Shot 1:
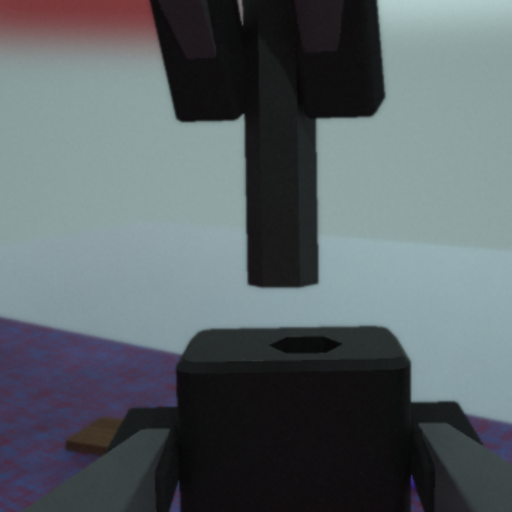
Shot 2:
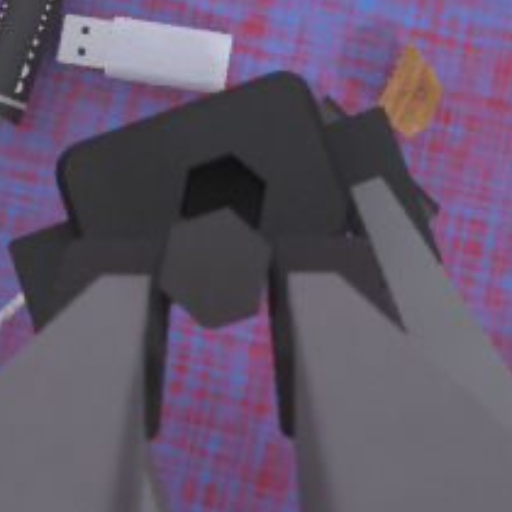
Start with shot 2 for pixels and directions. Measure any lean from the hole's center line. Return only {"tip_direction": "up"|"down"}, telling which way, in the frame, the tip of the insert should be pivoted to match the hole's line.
{"tip_direction": "up"}

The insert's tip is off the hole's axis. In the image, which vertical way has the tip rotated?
Down

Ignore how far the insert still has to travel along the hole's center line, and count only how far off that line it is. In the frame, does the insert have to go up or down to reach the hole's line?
It has to go up in the frame.

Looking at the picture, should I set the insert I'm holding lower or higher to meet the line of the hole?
higher

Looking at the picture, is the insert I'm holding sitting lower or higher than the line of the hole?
lower
